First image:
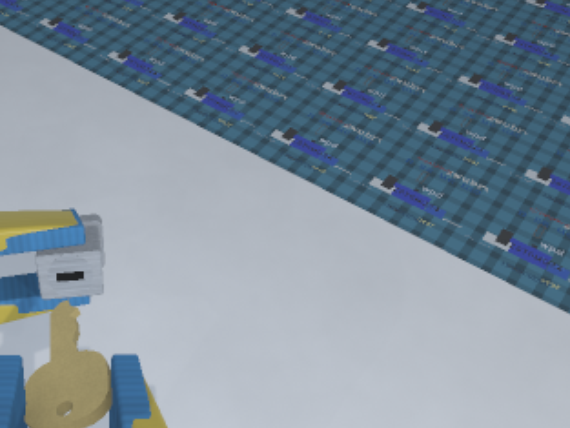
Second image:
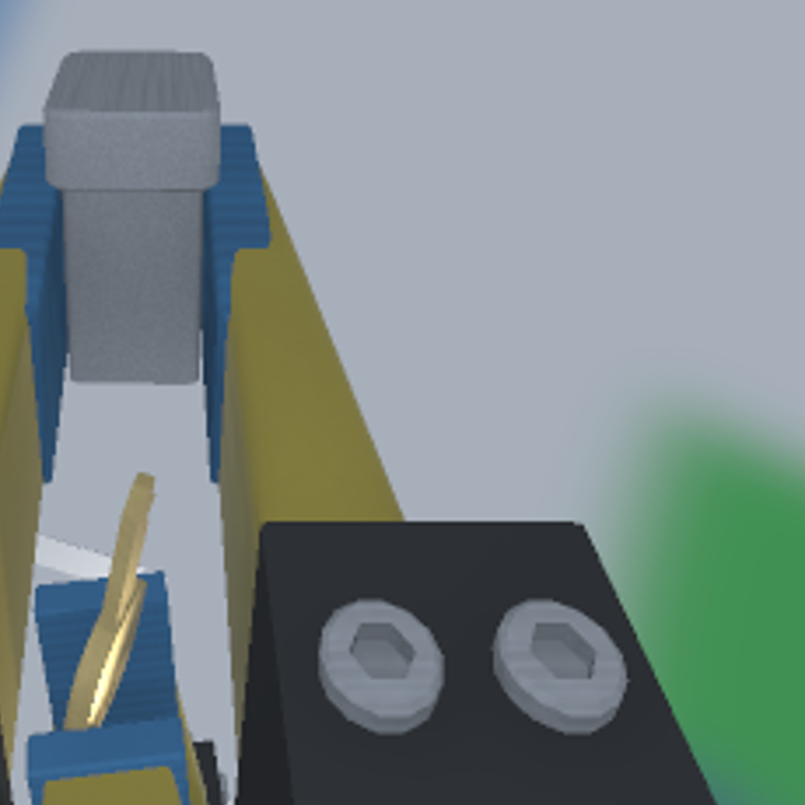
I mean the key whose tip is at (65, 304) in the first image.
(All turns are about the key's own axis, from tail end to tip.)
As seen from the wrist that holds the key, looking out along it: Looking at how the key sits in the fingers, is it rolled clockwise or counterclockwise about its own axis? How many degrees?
counterclockwise, 24°
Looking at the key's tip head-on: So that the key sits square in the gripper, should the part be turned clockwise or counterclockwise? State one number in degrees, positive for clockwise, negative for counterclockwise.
-24
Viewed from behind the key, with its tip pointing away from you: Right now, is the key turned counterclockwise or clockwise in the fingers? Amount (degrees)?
counterclockwise, 24°
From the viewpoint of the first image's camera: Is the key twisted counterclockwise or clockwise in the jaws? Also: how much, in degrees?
counterclockwise, 24°
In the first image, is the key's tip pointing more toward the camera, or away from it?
away
